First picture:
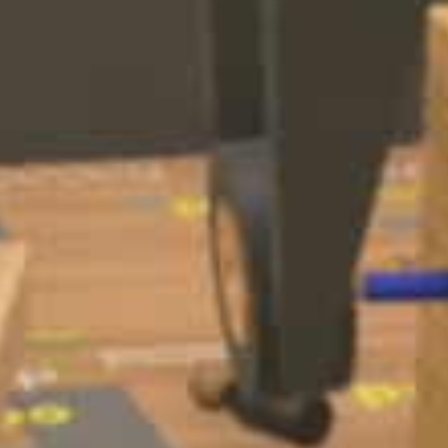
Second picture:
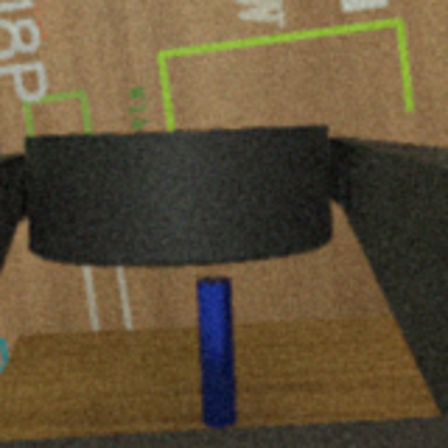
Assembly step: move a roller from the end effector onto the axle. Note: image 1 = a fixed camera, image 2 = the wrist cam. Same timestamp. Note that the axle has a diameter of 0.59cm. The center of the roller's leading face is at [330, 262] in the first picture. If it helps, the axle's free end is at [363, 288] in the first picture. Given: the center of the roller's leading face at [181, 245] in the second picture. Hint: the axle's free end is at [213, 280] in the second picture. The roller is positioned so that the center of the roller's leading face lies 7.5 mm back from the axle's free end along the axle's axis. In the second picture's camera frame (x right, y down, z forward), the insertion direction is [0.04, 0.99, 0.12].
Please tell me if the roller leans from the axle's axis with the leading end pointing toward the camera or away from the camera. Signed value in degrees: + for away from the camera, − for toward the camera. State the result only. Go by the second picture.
-6
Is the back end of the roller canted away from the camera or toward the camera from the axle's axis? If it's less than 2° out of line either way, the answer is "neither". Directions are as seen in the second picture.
away
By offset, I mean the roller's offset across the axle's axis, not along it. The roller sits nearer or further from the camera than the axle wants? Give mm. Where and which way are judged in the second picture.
Nearer, 6.8 mm.
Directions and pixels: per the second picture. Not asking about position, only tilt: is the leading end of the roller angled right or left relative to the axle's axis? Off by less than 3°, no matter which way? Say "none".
none
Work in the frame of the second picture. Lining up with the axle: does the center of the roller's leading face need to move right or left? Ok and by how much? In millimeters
right, 4.9 mm
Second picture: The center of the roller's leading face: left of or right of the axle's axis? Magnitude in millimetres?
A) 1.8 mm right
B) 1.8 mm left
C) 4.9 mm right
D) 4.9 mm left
D
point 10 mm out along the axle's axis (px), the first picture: [309, 289]
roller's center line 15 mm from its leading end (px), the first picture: [247, 272]
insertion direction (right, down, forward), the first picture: [1.00, -0.03, 0.05]
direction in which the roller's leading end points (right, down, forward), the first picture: [0.99, -0.12, 0.02]
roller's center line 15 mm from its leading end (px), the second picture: [177, 149]
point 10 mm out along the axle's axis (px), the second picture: [211, 219]
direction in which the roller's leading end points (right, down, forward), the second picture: [0.04, 1.00, 0.02]
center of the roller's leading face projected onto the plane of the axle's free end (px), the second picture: [183, 292]
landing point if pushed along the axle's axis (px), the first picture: [371, 260]
